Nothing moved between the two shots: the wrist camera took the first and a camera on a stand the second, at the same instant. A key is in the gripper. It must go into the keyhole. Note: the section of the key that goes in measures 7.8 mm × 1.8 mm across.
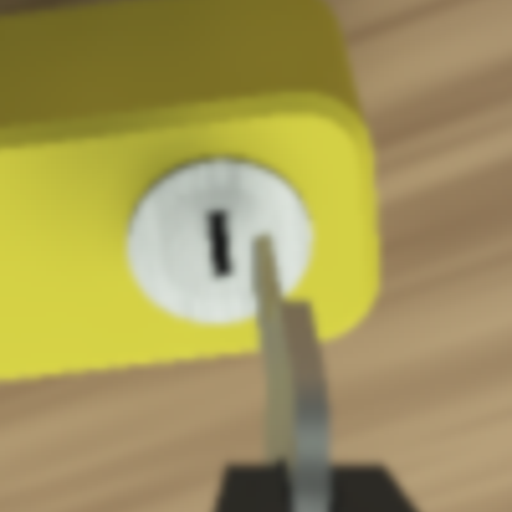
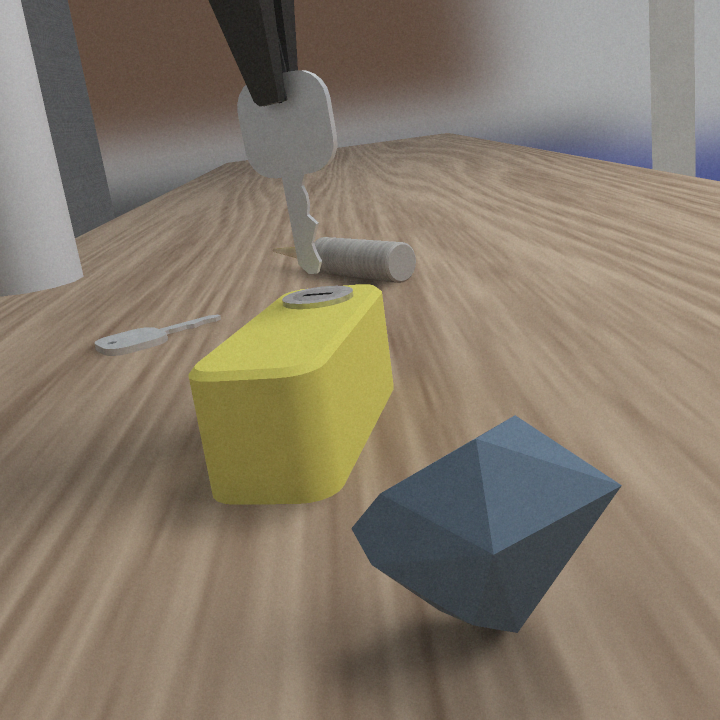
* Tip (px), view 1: [258, 254]
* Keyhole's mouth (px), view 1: [219, 244]
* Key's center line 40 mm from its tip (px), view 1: [293, 466]
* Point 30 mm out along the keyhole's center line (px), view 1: [238, 401]
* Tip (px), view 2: [314, 273]
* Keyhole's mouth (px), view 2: [317, 294]
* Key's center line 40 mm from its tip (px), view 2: [286, 125]
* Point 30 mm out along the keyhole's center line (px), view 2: [301, 184]
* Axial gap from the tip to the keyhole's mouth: 0.52 cm
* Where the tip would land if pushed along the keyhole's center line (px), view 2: [317, 291]
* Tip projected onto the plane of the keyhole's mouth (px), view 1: [255, 230]
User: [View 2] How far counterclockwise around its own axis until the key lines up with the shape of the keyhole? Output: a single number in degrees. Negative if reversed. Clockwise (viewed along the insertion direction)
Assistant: 7
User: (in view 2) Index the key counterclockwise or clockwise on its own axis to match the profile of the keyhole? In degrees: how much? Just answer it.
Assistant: Counterclockwise, 7°
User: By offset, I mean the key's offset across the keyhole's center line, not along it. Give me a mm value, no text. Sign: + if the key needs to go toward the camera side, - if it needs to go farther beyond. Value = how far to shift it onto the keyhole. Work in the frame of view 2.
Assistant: 4.1
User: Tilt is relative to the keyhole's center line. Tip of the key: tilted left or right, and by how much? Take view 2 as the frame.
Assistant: Right by 2°
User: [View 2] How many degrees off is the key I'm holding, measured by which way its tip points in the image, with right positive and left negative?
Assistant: 2°
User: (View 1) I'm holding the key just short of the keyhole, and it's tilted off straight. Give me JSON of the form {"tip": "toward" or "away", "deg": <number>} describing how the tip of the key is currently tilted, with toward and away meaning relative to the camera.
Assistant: {"tip": "away", "deg": 2}
